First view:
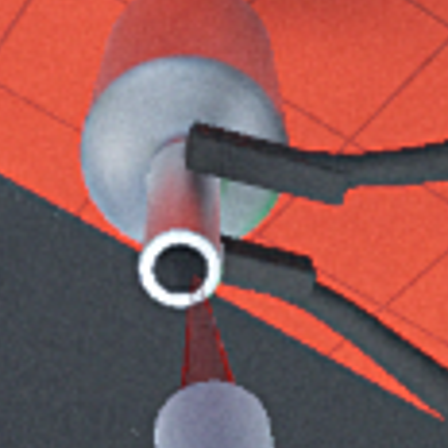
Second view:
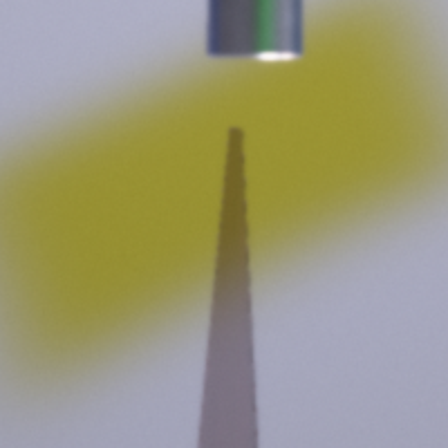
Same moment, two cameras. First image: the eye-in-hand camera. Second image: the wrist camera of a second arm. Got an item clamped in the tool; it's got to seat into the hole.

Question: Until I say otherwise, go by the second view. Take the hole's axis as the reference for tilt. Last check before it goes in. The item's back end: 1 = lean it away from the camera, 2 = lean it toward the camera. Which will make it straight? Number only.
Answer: 1
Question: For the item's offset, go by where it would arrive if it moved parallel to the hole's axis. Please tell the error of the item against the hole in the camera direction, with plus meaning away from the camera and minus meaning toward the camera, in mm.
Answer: -2 mm
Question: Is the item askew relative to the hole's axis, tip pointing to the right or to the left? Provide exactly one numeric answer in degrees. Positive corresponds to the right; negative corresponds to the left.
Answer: 0.9
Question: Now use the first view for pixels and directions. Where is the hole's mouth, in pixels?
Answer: (180, 269)
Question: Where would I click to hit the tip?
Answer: (196, 281)
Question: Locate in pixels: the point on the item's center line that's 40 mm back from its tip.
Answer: (210, 416)
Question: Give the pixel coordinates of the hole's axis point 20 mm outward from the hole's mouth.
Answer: (177, 326)
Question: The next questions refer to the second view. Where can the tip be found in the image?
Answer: (235, 128)
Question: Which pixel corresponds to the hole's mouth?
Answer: (254, 57)
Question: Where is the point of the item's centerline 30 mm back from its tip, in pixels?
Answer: (229, 397)
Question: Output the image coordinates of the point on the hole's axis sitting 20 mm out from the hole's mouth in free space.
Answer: (253, 225)
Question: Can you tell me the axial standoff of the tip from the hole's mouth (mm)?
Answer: 8 mm
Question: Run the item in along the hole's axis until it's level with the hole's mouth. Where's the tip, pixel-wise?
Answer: (236, 57)
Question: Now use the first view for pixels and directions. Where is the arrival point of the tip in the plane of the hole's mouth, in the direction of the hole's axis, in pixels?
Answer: (196, 259)
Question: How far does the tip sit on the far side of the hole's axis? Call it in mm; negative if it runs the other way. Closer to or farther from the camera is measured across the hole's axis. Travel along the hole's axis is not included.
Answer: -2
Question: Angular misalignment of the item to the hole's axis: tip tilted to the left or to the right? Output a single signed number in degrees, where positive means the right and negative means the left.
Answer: -2.7
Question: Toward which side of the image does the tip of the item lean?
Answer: Left
